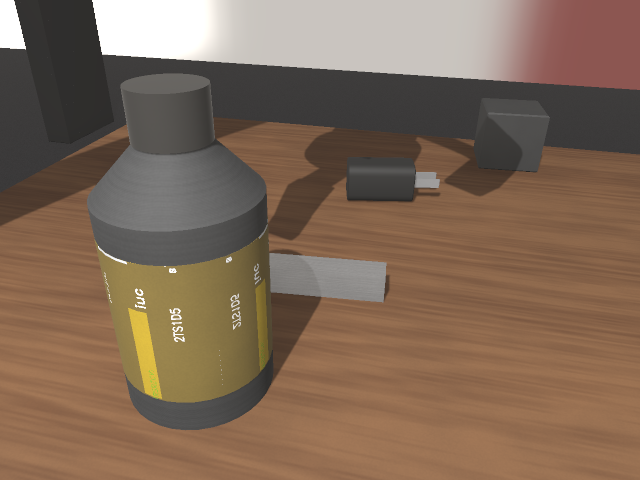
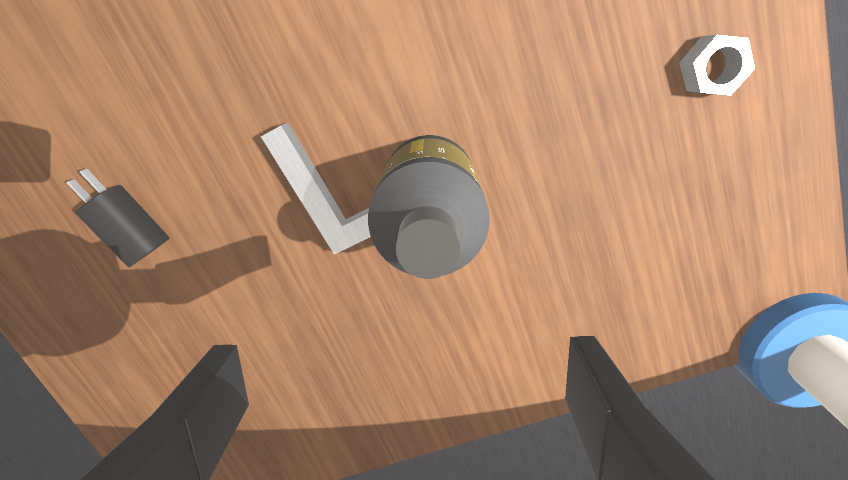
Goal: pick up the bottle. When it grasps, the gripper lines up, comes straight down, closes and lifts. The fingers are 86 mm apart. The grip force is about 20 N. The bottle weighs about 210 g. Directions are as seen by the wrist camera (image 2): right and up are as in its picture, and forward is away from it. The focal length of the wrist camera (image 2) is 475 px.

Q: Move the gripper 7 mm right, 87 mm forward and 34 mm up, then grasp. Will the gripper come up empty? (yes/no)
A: no

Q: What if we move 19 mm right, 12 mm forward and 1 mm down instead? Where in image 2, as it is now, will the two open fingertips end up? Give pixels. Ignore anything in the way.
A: (325, 368) and (623, 361)
